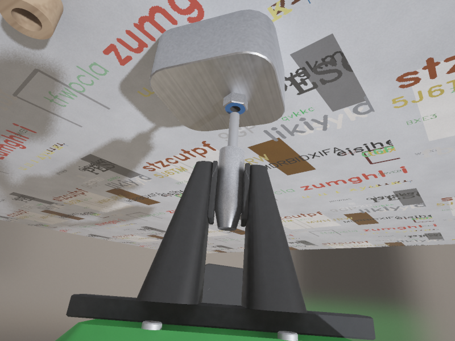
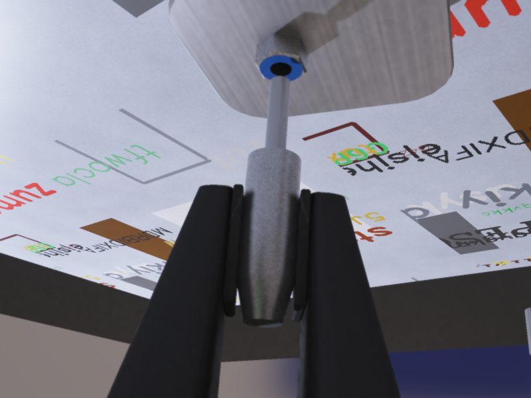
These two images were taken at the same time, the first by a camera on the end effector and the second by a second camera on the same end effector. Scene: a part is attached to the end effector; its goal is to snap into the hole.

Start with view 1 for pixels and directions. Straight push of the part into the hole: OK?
Yes. It's lined up and straight, so slide it straight in.
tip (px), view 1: (234, 113)
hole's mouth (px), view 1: (235, 109)
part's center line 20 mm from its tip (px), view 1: (231, 156)
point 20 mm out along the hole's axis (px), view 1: (232, 151)
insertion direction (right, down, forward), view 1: [0.07, -0.91, 0.41]
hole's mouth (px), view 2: (281, 69)
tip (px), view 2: (280, 79)
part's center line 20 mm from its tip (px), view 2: (273, 170)
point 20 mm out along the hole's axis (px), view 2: (274, 157)
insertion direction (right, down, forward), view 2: [0.07, -0.91, 0.41]
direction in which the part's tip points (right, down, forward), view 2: [0.07, -0.91, 0.41]
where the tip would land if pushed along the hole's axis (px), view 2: (281, 69)
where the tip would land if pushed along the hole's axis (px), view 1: (235, 108)
